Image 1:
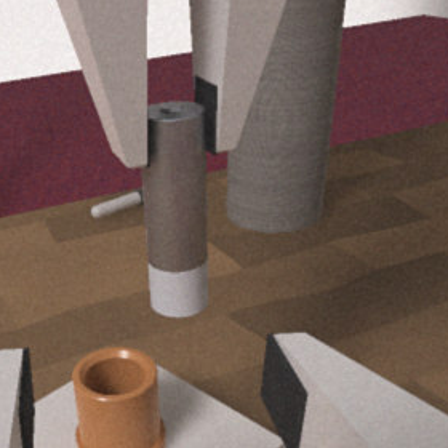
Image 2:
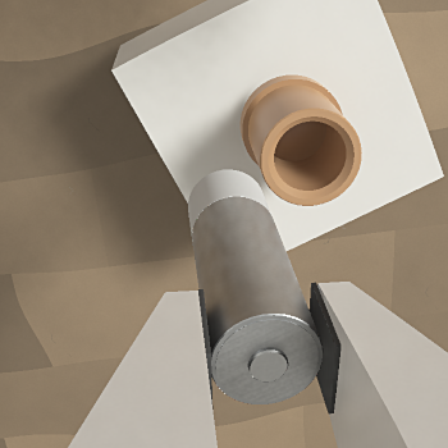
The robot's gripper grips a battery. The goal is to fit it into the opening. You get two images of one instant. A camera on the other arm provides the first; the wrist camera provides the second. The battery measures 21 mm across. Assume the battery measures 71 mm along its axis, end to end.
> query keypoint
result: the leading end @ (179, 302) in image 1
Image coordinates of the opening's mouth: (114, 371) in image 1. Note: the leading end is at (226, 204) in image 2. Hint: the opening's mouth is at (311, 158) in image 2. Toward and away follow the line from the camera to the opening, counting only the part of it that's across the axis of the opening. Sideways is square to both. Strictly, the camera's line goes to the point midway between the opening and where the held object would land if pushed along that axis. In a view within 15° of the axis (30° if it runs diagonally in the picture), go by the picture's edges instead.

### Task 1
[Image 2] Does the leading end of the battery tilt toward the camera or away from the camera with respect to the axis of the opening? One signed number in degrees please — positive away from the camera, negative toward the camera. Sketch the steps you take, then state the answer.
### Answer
If it were straight, the battery would be seen about 24° from end-on
It's seen about 25° from end-on
Its tail end leans 25 - 24 = 1° away from the camera, so its leading end points toward the camera
=> -1
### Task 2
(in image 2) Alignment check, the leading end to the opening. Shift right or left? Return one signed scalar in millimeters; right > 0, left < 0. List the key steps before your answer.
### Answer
Leading end at (226, 204), opening at (311, 158)
Gap along the axis ≈ 20.8 mm
Pushed straight in, it lands at (220, 177)
Its miss has a component of 92.0 px left
Scale that way ≈ 3.31 px/mm
Offset = 92.0 / 3.31 = 27.8 mm
=> 27.8
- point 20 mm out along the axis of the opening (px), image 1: (110, 327)
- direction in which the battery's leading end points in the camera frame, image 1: [0.09, 0.83, 0.55]
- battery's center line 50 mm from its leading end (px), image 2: (252, 303)
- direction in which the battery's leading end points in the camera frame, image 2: [-0.10, -0.48, 0.87]
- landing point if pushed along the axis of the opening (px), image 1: (180, 347)
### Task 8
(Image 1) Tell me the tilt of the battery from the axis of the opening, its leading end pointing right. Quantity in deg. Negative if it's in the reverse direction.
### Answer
1
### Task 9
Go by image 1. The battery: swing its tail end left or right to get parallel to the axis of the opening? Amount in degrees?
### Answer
right, 1°
